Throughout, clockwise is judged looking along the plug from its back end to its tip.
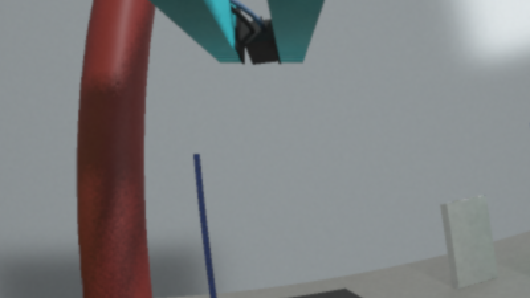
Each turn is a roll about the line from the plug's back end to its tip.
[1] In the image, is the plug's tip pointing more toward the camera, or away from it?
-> Away

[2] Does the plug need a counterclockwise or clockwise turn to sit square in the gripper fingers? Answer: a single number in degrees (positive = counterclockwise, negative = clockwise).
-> -8
